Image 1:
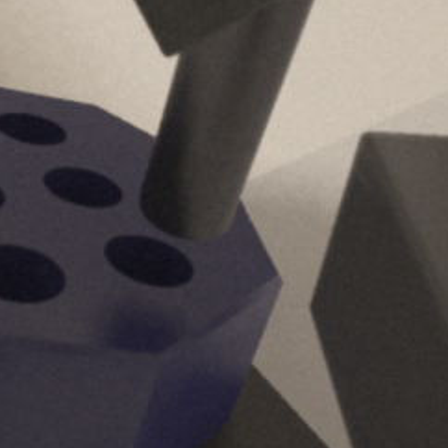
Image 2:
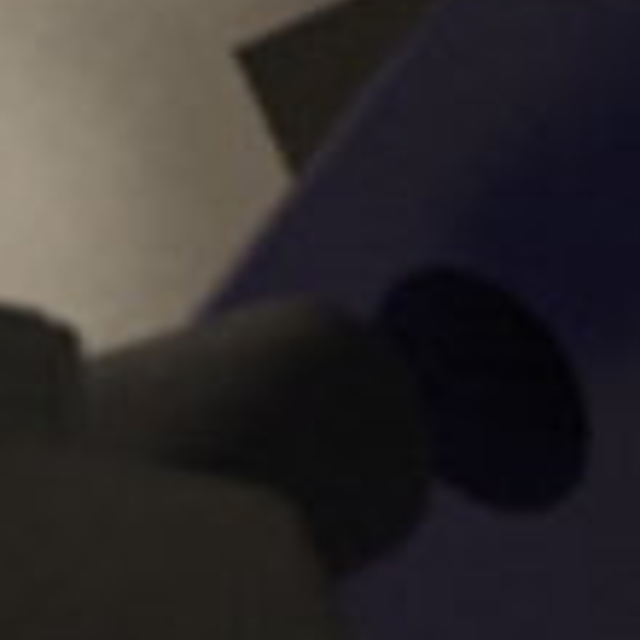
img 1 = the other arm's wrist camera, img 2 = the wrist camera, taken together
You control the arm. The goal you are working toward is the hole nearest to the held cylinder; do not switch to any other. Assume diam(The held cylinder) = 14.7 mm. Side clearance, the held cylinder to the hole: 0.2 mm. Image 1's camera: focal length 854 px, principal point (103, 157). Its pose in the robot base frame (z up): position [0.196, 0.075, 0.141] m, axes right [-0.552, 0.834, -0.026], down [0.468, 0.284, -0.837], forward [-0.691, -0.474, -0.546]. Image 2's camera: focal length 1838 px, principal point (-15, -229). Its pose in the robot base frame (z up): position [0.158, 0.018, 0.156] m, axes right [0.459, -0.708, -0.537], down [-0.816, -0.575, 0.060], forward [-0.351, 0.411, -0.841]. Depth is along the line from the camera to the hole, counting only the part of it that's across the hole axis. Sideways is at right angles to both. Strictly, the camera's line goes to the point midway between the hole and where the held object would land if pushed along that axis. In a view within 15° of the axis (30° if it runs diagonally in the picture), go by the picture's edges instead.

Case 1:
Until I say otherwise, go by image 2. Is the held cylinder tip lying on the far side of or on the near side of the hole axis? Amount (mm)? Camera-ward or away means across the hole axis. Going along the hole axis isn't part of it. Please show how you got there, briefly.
Image 2: tip at (317, 431), hole at (474, 389)
Image 1: tip at (185, 207), hole at (149, 260)
Let g be the gap along the axis, d the offset away from image 2's camera, and s the offset downward in image 2
s ≈ -3.0 mm
In image 2 it looks 8.4 mm out along the axis: 0.69 g + 0.72 d + 0.01 s = 8.4
In image 1 it looks 2.9 mm across the axis (right is positive): 0.56 d - 0.83 s = 2.9
Solving: g = 11.5 mm, d = 0.7 mm
So: far side, 0.7 mm
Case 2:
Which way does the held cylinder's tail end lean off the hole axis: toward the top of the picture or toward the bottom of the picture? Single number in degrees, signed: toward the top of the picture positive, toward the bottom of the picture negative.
7
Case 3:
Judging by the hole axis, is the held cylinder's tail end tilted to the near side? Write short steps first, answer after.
Tip at (317, 431)
10 mm back along its center line: (206, 474)
If it were straight, that would be at (199, 512)
The difference has a component of 22.9 px to the near side
At about 12.02 px/mm, that's 22.9 / 12.02 = 1.9 mm
Its tail end leans asin(1.9 / 10) = 11° that way, so its tip points to the far side
So: yes
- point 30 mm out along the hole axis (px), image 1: (201, 90)
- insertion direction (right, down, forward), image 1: [-0.24, 0.88, 0.41]
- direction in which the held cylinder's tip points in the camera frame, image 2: [0.70, 0.03, 0.71]
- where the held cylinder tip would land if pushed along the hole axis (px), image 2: (435, 350)
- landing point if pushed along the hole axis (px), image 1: (165, 268)
